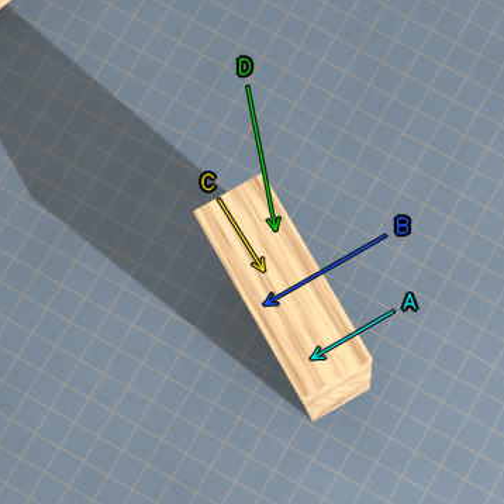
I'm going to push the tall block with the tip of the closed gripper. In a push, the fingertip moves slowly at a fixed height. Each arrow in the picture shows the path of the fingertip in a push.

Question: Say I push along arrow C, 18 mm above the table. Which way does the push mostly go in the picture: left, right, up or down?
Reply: down

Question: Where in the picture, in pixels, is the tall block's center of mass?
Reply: (290, 309)

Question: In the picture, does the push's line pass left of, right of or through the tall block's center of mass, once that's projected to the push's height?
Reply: Through it

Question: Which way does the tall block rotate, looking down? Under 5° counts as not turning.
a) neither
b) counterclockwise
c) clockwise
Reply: a
